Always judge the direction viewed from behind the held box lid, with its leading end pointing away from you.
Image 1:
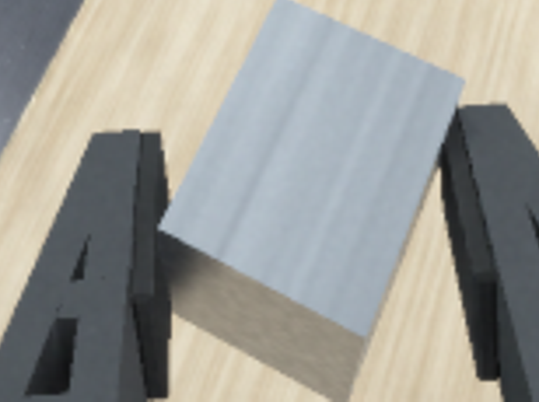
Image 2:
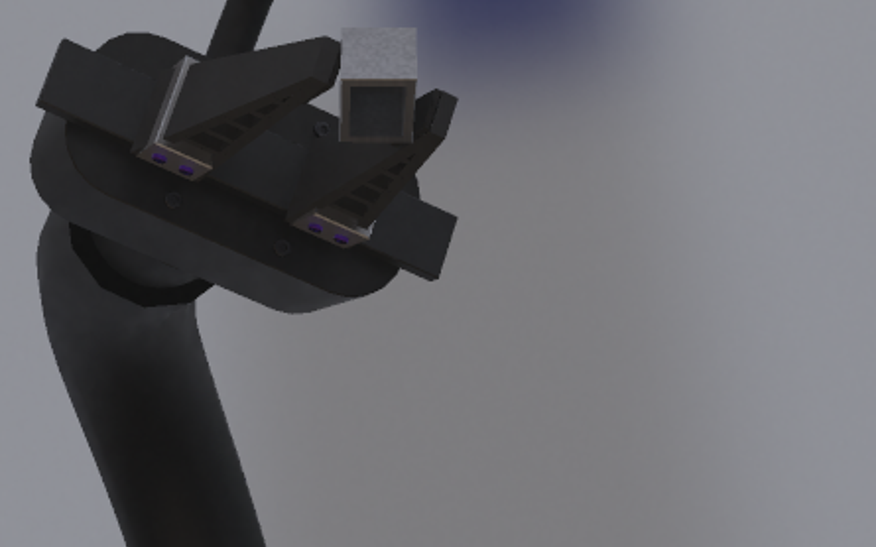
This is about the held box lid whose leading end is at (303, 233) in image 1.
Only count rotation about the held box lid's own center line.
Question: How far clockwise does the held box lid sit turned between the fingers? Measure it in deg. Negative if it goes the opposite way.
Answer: 29
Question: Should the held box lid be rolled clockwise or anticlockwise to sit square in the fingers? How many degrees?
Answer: 29° anticlockwise
